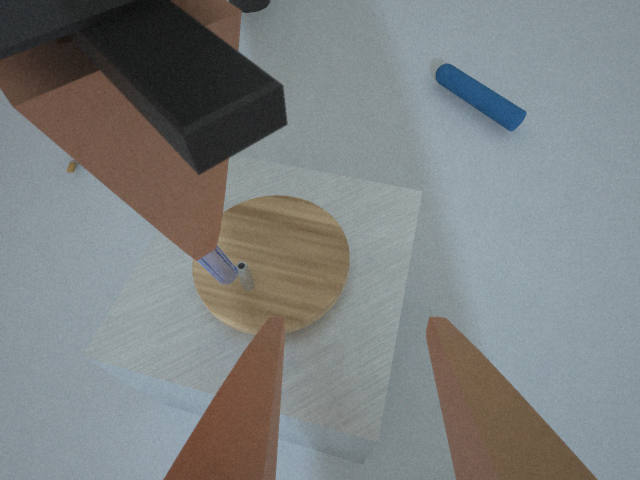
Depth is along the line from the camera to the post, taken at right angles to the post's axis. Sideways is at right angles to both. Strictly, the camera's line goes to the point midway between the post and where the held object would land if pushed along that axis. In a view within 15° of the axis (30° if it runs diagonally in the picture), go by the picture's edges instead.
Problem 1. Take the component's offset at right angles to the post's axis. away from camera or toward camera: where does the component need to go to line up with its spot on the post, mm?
away from camera, 1.7 mm

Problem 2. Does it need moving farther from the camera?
Yes.

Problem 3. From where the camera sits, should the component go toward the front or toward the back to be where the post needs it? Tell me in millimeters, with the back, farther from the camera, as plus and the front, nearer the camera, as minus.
+1.7 mm

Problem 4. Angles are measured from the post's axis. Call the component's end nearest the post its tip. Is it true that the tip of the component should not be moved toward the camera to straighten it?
No

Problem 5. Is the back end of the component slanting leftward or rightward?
It slants leftward.

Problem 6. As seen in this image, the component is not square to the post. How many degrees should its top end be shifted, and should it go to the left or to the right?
9 degrees, to the right

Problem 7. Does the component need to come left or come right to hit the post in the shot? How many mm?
Right, 6.0 mm

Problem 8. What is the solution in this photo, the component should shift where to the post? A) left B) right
B
